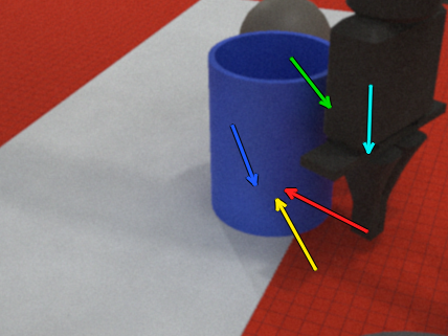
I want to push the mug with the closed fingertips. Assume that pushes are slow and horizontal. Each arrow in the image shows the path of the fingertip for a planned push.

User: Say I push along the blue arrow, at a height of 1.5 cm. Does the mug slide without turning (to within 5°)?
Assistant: No.
